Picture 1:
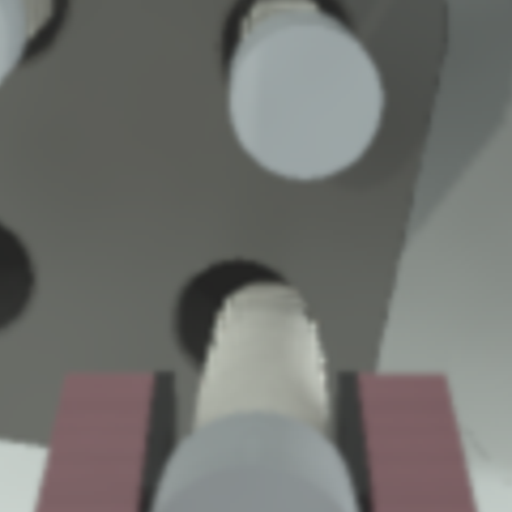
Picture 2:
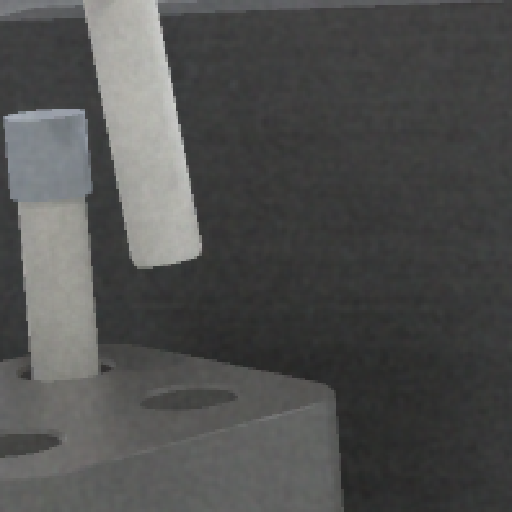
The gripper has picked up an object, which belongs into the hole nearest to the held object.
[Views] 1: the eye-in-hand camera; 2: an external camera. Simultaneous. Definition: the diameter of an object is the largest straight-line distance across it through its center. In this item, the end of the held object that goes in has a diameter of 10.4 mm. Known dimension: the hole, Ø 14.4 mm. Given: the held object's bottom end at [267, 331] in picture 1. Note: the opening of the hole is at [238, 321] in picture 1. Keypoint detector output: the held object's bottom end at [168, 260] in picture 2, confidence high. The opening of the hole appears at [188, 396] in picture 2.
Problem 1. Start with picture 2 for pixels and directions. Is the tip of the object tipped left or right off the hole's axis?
Right
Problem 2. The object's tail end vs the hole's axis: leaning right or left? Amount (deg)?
Left, 6°
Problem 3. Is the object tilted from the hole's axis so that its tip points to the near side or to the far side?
Near side
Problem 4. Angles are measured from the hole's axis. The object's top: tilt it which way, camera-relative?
Toward the camera.
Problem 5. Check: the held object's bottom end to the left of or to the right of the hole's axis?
Left
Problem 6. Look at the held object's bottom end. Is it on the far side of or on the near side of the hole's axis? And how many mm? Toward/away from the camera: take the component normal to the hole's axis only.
Far side, 5 mm
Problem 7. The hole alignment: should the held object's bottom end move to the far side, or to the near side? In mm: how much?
Near side, 5 mm
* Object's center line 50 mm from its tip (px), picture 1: [258, 466]
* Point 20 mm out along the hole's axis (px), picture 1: [240, 376]
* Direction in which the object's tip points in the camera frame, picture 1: [0.02, -0.28, 0.96]
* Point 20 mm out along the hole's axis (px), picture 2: [177, 260]
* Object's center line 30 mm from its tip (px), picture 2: [130, 58]
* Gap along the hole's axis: 19 mm
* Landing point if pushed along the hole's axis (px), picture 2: [178, 388]
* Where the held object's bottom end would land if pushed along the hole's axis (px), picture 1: [262, 282]
